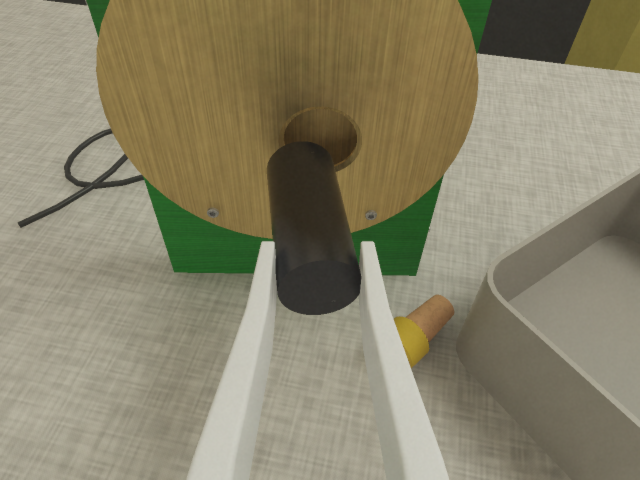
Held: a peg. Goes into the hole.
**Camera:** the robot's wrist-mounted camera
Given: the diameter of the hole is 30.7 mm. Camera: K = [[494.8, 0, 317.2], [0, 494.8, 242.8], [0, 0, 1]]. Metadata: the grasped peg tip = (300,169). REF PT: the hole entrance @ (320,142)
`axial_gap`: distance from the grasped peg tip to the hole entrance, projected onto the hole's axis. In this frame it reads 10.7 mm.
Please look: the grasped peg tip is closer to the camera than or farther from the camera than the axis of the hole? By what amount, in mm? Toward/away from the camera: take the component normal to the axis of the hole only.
5.8 mm farther
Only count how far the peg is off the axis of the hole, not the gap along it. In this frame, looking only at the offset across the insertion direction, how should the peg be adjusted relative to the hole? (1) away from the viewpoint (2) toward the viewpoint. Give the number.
2
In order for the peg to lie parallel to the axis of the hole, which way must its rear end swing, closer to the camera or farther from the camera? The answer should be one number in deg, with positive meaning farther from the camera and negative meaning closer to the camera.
3
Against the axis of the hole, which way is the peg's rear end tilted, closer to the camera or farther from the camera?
closer
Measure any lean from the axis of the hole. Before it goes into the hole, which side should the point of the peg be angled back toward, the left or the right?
It should be angled back toward the right.
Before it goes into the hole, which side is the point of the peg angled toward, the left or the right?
It's angled toward the left.
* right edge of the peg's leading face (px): (333,167)
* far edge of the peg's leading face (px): (300,195)
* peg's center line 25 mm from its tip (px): (307,210)
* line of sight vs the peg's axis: 38°
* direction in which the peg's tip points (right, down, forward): [-0.13, -0.71, 0.69]
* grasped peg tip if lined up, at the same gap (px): (320,159)
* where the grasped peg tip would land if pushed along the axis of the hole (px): (301,153)
